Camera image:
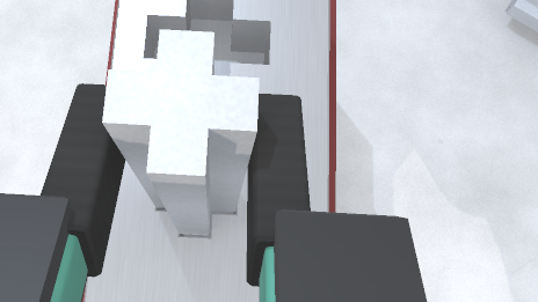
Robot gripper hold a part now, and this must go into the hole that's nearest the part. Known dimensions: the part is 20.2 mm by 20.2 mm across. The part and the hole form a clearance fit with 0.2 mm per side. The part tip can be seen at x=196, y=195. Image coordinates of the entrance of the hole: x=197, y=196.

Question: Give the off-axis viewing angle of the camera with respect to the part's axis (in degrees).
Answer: 11.0

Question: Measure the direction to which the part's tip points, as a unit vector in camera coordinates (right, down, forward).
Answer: [0.00, 0.24, 0.97]

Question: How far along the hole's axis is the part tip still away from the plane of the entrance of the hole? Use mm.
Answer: Hard to tell from nearly end-on: probably 0 to 14 mm. A look from the side would settle it.

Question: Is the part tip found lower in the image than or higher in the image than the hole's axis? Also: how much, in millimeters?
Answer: 0.0 mm
